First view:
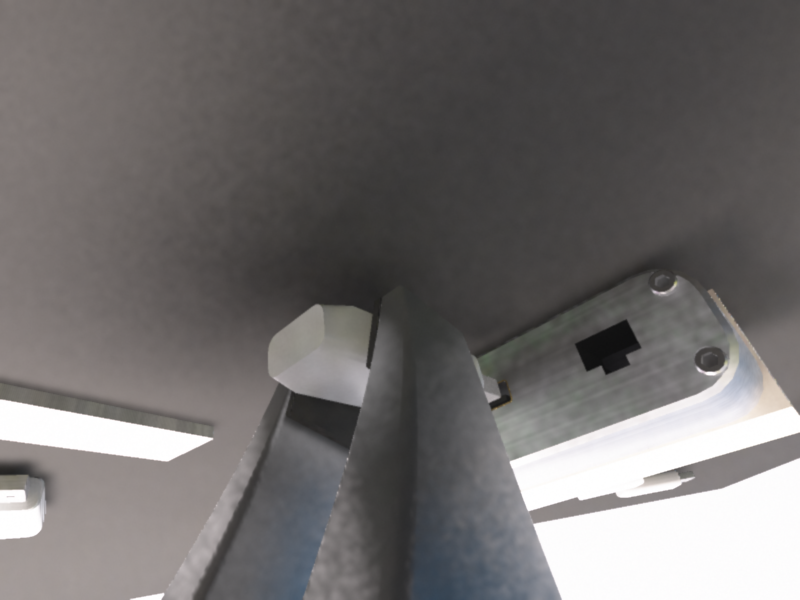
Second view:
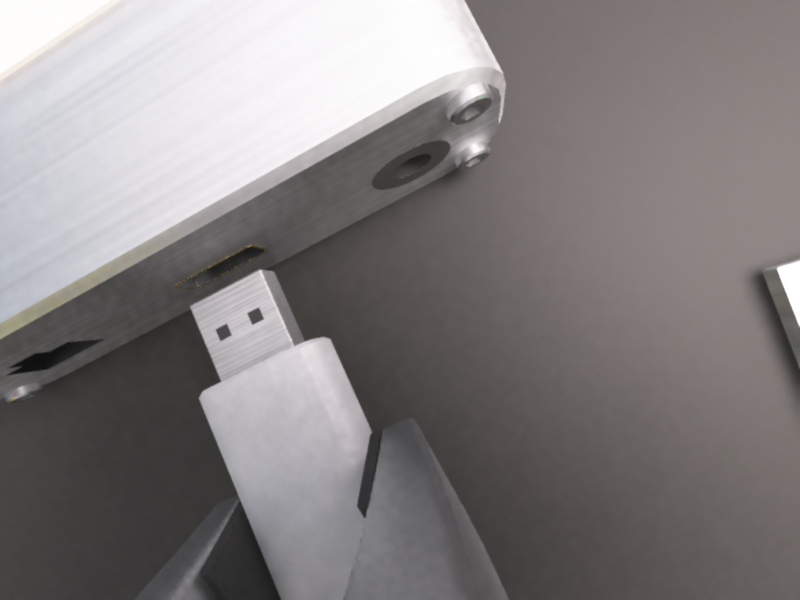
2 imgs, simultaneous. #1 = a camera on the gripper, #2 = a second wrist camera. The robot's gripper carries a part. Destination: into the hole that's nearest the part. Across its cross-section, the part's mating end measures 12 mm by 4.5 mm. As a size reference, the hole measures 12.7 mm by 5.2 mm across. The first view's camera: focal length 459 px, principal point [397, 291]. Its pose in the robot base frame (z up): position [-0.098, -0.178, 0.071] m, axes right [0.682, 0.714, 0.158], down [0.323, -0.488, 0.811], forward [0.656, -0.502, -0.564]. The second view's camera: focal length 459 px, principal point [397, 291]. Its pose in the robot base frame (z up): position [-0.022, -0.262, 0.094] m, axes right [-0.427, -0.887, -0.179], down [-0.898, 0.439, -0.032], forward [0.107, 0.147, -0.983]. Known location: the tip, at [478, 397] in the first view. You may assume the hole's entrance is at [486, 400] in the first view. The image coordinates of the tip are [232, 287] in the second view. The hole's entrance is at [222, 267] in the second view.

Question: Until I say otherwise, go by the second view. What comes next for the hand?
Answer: It's lined up and straight, so slide it straight in.
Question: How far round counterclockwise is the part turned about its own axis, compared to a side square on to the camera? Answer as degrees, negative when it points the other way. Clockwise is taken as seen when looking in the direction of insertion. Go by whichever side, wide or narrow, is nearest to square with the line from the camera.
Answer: +26.7
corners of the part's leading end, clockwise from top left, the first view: [456, 398], [496, 379], [502, 397], [460, 415]
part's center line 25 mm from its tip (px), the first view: [408, 376]
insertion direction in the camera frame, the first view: [0.68, 0.32, 0.66]
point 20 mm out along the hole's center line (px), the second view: [277, 395]
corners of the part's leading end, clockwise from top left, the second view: [188, 305], [260, 268], [274, 270], [207, 305]
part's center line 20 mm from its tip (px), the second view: [287, 416]
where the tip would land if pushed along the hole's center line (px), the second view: [223, 267]
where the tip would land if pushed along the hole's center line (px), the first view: [486, 400]
